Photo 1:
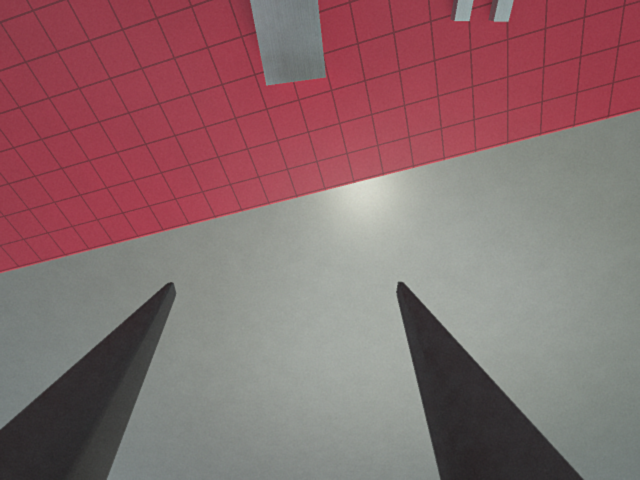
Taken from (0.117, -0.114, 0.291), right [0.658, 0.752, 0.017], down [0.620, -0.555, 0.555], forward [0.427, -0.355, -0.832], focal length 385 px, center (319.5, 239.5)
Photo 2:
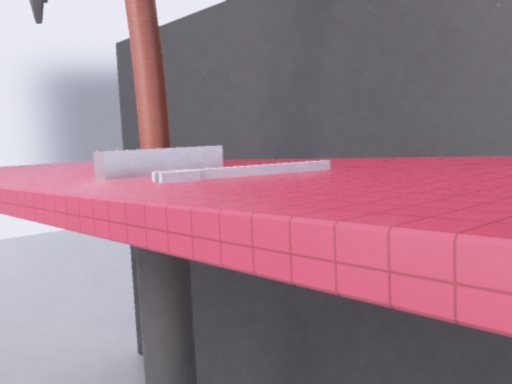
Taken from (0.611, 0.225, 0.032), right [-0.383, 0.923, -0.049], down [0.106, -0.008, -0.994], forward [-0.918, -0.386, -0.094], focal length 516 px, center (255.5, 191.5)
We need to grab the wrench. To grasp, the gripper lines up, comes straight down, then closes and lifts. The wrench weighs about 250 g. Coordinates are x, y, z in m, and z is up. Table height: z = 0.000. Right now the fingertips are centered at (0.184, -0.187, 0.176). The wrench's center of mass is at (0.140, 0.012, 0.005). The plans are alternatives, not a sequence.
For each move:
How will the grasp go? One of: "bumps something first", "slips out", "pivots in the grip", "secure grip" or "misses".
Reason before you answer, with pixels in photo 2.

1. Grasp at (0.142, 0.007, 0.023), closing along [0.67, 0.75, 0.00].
Open fingertips: (218, 153) and (253, 153)
Their height above the table: 0.023 m
Way in: clear.
Between the pads: nothing. They close 0.013 m short of it.
Answer: misses

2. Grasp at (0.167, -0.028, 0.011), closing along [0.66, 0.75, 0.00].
Open fingertips: (178, 166) and (208, 168)
Their height above the table: 0.011 m
Way in: clear.
Between the pads: nothing. They close 0.002 m short of it.
Answer: misses

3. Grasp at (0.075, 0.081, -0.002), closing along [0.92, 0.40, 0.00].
Open fingertips: (319, 169) and (331, 174)
Their height above the table: -0.002 m
Way in: a finger hits the table at (334, 172).
Answer: bumps something first

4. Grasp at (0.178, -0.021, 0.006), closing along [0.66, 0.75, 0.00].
Open fingertips: (179, 172) and (209, 174)
Their height above the table: 0.006 m
Way in: clear.
The fingers overlap it by 0.003 m from their tips.
Width at the pads: 0.034 m
Once gripped, the pads press on it head-on.
Weight: about 250 g
Center of mass: (241, 171), 0.051 m horizontally from the middle of where it's gripped
The pads can hold that.
Answer: secure grip

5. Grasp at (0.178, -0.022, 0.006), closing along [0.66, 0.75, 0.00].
Open fingertips: (178, 172) and (208, 175)
Their height above the table: 0.006 m
Way in: clear.
The fingers overlap it by 0.003 m from their tips.
Width at the pads: 0.034 m
Once gripped, the pads press on it head-on.
Weight: about 250 g
Center of mass: (241, 171), 0.052 m horizontally from the middle of where it's gripped
The pads can hold that.
Answer: secure grip

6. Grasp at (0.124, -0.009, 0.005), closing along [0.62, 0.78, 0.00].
Open fingertips: (212, 169) and (248, 171)
Their height above the table: 0.005 m
Way in: clear.
The fingers overlap it by 0.005 m from their tips.
Width at the pads: 0.015 m
Once gripped, the pads press on it head-on.
Weight: about 250 g
Center of mass: (241, 171), 0.000 m horizontally from the middle of where it's gripped
The pads can hold that.
Answer: secure grip

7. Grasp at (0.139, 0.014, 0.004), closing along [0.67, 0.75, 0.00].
Open fingertips: (227, 170) and (262, 172)
Their height above the table: 0.004 m
Way in: clear.
The fingers overlap it by 0.005 m from their tips.
Width at the pads: 0.015 m
Once gripped, the pads press on it head-on.
Weight: about 250 g
Center of mass: (241, 171), 0.002 m horizontally from the middle of where it's gripped
The pads can hold that.
Answer: secure grip

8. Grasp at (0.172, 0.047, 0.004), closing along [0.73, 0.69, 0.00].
Open fingertips: (245, 171) and (279, 175)
Their height above the table: 0.004 m
Way in: a finger hits the wrench at (247, 166).
Answer: bumps something first
